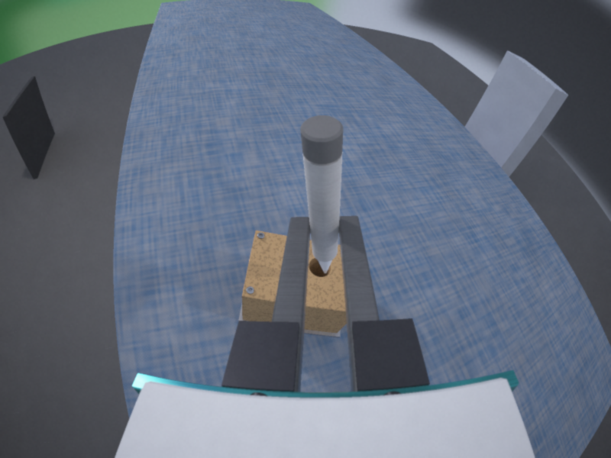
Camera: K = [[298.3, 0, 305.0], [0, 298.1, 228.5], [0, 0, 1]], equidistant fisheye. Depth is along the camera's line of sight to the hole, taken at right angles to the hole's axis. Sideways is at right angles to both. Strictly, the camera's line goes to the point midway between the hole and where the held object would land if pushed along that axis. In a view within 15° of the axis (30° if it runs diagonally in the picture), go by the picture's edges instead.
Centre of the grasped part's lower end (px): (325, 272)
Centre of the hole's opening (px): (319, 267)
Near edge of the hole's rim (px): (315, 275)
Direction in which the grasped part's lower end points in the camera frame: [0.07, 0.53, 0.85]
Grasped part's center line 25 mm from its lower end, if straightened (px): (333, 255)
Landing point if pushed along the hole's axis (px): (320, 282)
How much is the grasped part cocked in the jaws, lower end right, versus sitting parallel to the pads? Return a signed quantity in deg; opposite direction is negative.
0
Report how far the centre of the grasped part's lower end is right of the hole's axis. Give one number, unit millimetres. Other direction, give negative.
5.6
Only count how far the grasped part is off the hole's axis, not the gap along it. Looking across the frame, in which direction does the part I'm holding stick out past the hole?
To the right.
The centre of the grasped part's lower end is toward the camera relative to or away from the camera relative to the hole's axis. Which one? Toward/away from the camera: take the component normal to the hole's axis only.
Toward
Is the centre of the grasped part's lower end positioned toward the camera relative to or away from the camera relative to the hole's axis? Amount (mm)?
Toward, 13.2 mm
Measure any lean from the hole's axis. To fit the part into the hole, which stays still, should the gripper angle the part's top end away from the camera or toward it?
Angle the top end 10 degrees away from the camera.
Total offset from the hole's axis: 14.4 mm
